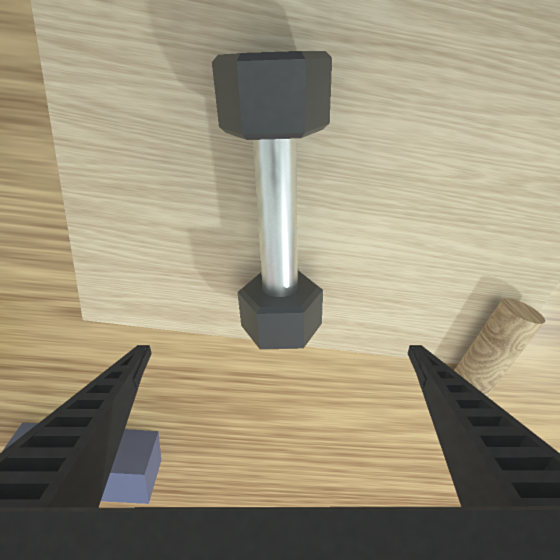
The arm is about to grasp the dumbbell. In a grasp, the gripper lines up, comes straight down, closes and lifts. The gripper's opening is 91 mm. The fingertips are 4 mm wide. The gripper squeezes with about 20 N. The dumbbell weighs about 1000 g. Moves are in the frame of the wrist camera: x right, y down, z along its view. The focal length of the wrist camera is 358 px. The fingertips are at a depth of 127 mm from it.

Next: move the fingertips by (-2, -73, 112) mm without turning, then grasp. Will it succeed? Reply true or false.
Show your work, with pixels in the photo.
Open fingertips: (208, 207) and (345, 207)
Their height above the table: 3 mm
Way in: clear.
The fingers overlap it by 35 mm from their tips.
Width at the pads: 22 mm
Once gripped, the pads press on it head-on.
Weight: about 1000 g
Center of mass: (277, 218), 1 mm horizontally from the middle of where it's gripped
The pads can hold that.
Answer: true
